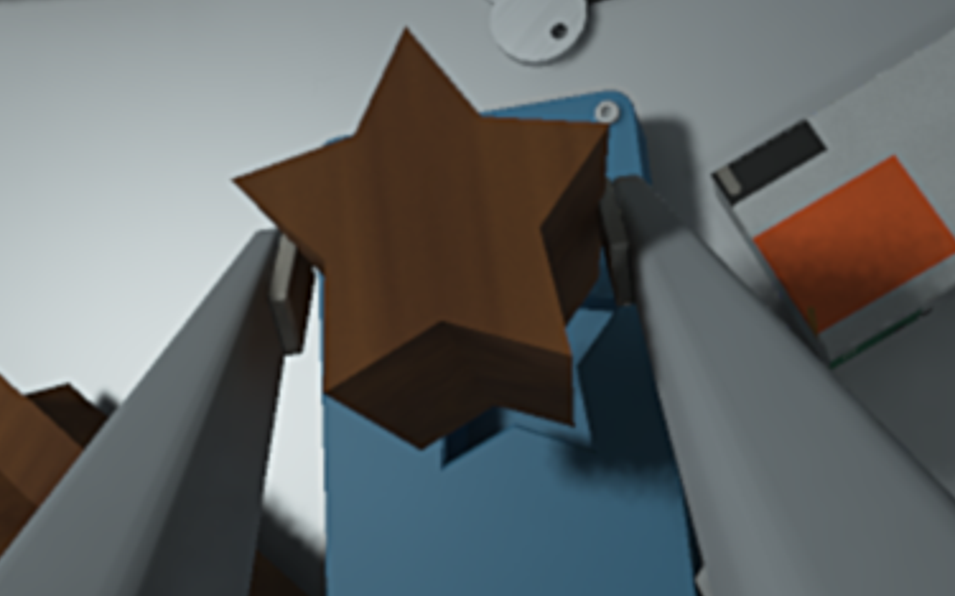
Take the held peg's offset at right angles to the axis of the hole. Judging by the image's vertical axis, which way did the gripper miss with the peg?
Down

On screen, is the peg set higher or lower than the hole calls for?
lower

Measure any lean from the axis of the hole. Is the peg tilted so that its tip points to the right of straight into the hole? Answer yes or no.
no

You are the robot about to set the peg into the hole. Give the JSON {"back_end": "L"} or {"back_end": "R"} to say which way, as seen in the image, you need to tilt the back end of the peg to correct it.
{"back_end": "L"}

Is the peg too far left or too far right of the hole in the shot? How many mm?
Right, 3.0 mm

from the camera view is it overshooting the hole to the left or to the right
to the right

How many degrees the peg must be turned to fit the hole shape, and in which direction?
3° clockwise

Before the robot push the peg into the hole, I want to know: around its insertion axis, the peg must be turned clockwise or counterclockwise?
Clockwise

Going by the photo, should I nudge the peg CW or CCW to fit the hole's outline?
Nudge it 3° CW.
